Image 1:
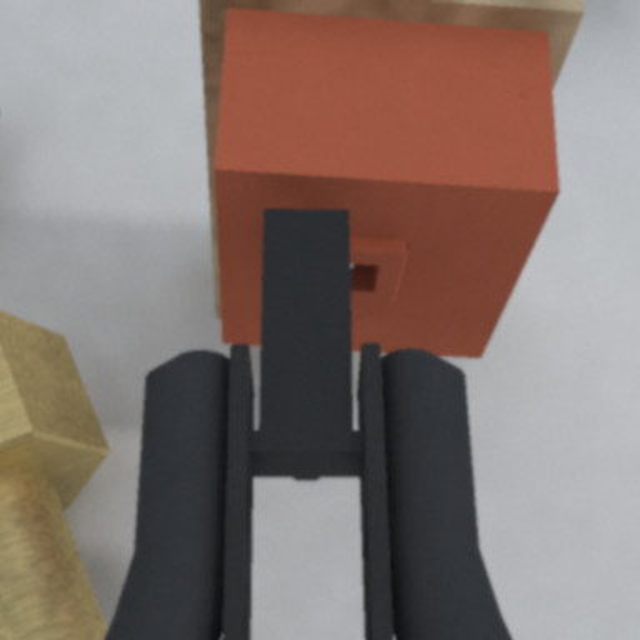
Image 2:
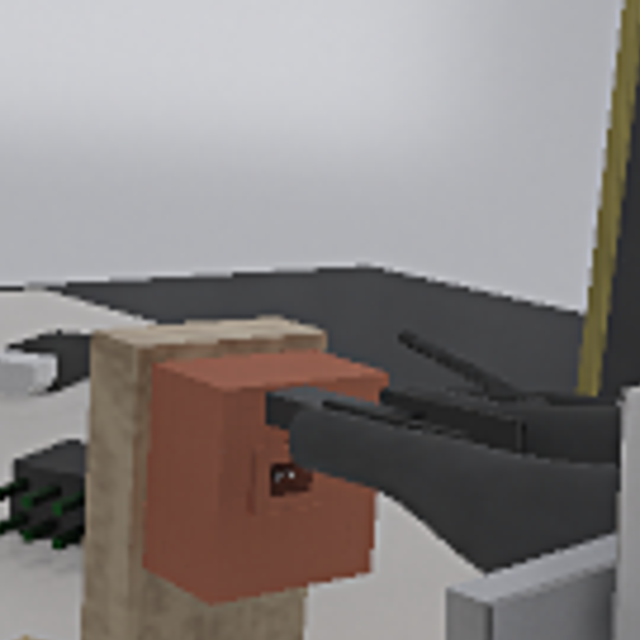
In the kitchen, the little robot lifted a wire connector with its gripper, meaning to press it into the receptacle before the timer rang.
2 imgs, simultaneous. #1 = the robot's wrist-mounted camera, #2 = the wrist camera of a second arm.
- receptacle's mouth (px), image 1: (338, 276)
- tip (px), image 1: (306, 223)
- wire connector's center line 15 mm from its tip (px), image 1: (306, 359)
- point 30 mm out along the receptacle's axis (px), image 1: (332, 540)
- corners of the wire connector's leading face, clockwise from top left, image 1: (263, 206), (349, 206), (347, 239), (265, 239)
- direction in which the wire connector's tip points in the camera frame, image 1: [0.00, -0.92, 0.40]
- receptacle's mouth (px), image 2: (291, 478)
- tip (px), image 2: (285, 404)
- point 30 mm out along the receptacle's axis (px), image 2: (419, 531)
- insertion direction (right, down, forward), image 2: [-0.62, -0.25, 0.75]
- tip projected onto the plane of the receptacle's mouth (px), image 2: (276, 401)
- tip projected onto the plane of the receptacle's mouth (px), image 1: (307, 202)

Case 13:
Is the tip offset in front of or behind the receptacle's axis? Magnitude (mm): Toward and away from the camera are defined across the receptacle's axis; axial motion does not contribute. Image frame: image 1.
13 mm in front

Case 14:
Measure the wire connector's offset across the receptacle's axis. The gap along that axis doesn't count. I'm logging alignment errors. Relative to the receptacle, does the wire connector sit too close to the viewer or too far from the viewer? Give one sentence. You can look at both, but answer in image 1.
It sits too close to the viewer.

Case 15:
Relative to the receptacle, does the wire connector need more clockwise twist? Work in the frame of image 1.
Yes.

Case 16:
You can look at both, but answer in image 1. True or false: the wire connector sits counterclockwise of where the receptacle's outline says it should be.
True.

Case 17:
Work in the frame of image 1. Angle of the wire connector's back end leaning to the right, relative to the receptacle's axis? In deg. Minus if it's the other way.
+2

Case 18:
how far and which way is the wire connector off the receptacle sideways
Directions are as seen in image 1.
3 mm left

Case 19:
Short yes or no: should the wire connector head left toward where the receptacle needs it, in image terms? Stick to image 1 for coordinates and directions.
No

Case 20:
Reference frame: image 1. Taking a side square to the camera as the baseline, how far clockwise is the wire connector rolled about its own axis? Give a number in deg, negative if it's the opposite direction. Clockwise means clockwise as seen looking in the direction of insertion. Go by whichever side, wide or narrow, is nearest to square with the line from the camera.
0

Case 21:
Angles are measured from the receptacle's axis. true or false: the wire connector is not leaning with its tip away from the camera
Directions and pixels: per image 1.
false

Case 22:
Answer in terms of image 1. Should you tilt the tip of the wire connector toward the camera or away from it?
toward

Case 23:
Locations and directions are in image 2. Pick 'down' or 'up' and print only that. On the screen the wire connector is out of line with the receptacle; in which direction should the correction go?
down

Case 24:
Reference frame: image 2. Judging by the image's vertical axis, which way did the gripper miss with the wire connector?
Up

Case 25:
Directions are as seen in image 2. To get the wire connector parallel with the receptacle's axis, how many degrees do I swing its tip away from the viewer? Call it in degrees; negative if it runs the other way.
+1
